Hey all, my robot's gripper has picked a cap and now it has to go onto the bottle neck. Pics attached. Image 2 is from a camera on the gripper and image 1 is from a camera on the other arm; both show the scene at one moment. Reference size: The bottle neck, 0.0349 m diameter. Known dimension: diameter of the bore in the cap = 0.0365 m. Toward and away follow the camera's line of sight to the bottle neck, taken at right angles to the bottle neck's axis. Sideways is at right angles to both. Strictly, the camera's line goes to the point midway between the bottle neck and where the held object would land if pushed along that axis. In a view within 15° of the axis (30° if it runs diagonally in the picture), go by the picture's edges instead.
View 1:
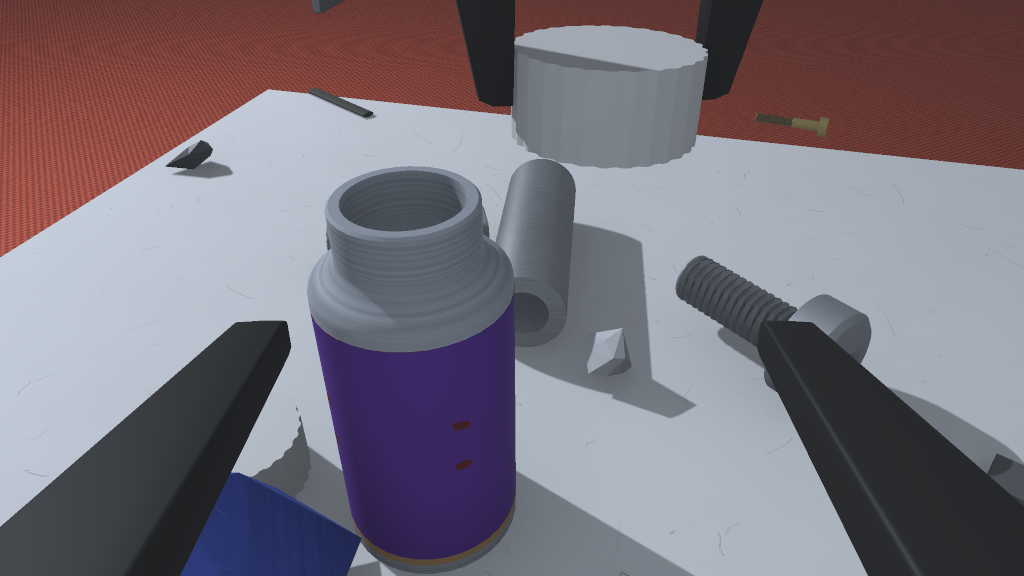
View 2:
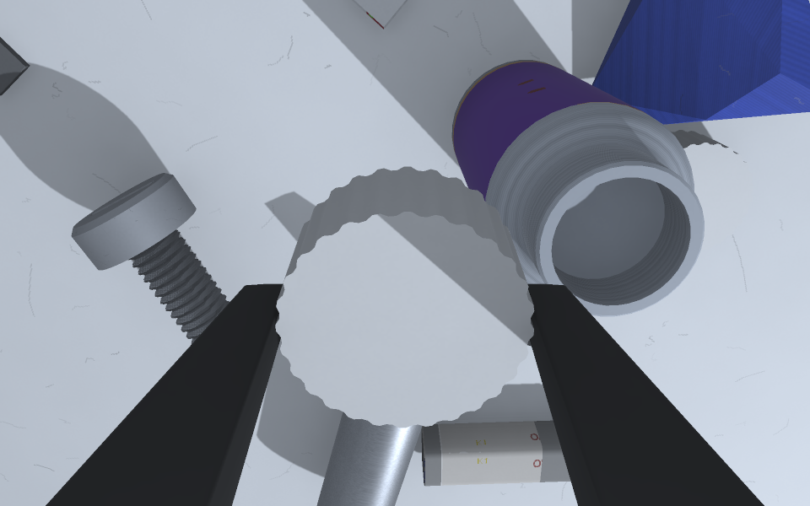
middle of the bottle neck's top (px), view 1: (403, 198)
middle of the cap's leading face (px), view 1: (602, 134)
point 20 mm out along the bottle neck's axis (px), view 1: (395, 113)
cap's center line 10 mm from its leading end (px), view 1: (605, 89)
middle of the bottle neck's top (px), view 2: (620, 244)
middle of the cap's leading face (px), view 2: (404, 271)
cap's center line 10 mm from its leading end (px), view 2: (404, 299)
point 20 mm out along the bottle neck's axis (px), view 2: (660, 288)
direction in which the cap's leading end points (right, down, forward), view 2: [0.00, -0.46, 0.89]
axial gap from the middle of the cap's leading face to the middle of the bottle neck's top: 12.5 mm
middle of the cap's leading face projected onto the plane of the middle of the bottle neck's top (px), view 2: (403, 244)
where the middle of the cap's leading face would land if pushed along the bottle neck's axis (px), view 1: (598, 184)
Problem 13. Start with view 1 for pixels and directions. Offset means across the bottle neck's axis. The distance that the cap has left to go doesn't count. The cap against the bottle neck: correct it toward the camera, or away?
toward the camera
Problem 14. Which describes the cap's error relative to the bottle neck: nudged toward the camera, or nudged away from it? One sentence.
It's nudged away from the camera.
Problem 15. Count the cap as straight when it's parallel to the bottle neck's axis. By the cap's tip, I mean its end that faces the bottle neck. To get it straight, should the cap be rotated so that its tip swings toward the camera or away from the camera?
Away from the camera
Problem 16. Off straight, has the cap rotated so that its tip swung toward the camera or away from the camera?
Toward the camera
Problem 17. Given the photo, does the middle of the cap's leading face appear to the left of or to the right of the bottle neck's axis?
right
